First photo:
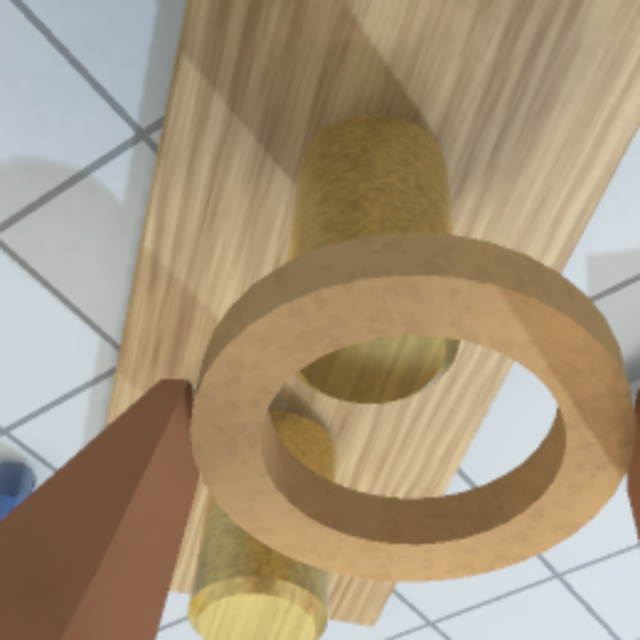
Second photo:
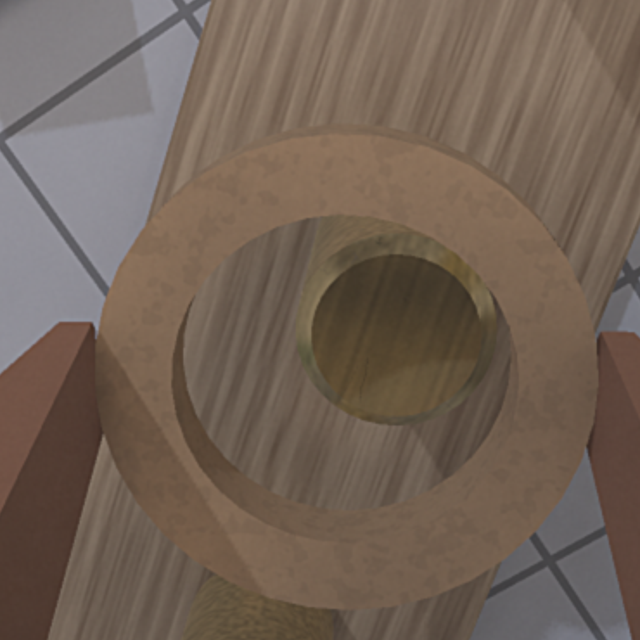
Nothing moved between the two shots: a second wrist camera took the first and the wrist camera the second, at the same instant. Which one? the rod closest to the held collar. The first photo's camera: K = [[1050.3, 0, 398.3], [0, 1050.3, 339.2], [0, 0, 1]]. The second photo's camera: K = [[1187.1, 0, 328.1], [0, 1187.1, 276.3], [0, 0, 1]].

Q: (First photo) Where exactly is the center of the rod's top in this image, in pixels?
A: (368, 349)

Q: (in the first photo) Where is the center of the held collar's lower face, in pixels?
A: (412, 403)

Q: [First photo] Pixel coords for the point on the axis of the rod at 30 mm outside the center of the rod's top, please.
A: (363, 534)

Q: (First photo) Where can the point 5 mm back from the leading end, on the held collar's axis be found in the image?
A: (412, 433)

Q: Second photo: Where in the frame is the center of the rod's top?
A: (396, 336)

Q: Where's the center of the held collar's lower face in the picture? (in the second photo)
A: (346, 360)

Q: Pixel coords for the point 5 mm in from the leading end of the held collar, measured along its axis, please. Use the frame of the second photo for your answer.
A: (344, 375)

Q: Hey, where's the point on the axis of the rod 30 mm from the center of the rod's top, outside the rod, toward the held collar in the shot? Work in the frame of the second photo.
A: (399, 436)

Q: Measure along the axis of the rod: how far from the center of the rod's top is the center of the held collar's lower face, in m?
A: 0.010 m

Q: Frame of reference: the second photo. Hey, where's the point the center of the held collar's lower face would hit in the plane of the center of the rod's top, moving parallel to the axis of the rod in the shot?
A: (348, 333)

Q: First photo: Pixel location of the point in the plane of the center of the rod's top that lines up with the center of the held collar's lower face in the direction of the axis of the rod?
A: (411, 351)

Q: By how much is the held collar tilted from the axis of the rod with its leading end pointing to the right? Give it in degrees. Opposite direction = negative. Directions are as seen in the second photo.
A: 0
